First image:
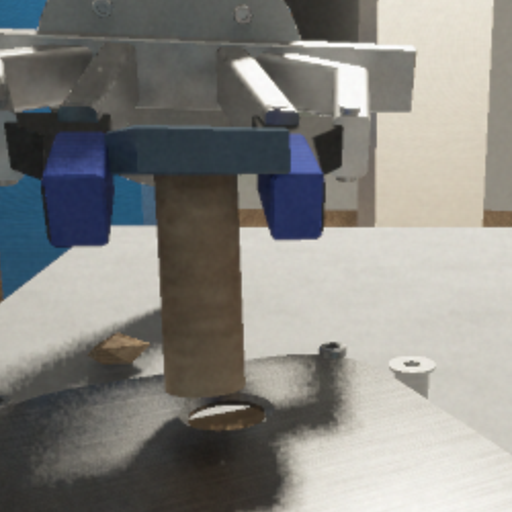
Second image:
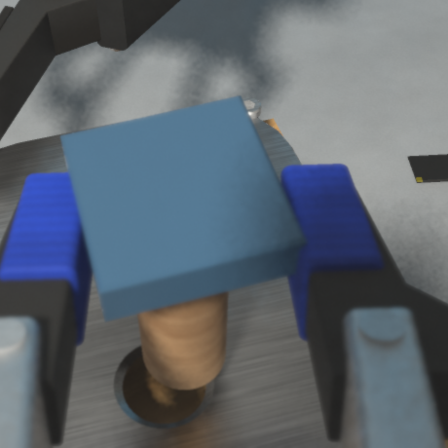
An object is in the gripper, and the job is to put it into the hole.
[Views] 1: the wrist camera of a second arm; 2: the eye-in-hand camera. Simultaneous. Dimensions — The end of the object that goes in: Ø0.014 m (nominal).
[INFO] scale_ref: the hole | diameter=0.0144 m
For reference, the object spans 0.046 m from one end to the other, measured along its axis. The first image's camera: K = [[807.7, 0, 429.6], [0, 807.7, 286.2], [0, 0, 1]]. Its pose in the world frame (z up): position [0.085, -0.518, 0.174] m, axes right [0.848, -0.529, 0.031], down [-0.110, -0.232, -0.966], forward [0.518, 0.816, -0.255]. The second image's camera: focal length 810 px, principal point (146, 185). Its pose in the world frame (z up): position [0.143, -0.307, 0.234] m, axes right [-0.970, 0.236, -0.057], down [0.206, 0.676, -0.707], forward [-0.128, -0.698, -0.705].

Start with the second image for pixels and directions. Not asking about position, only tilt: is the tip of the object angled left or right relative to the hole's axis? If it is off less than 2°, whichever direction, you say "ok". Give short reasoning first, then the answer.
Tip at (184, 350)
30 mm back along its center line: (179, 252)
If it were straight, that would be at (179, 231)
The difference has a component of 1.2 px left
At about 7.13 px/mm, that's 1.2 / 7.13 = 0.2 mm
Its back end leans asin(0.2 / 30) = 0° that way
=> ok
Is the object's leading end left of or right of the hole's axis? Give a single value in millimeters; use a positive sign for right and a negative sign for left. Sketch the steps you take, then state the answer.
Tip at (184, 350), hole at (163, 382)
Gap along the axis ≈ 6.0 mm
Pushed straight in, it lands at (185, 370)
Its miss has a component of 21.9 px right
Scale that way ≈ 5.81 px/mm
Offset = 21.9 / 5.81 = 3.8 mm
=> 3.8
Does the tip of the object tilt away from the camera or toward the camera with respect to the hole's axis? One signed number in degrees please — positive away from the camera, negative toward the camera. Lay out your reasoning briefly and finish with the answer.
If it were straight, the object would be seen about 33° from end-on
It's seen about 26° from end-on
Its back end leans 33 - 26 = 7° toward the camera, so its tip points away from the camera
=> 7
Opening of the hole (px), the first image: (227, 410)
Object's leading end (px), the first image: (205, 387)
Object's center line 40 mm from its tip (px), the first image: (195, 162)
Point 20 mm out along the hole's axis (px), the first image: (223, 307)
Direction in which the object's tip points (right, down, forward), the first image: [0.01, 0.99, 0.14]
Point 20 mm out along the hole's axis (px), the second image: (158, 312)
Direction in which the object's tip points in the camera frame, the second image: [0.06, 0.62, 0.79]
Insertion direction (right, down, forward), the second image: [0.06, 0.71, 0.70]
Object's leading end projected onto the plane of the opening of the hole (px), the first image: (207, 417)
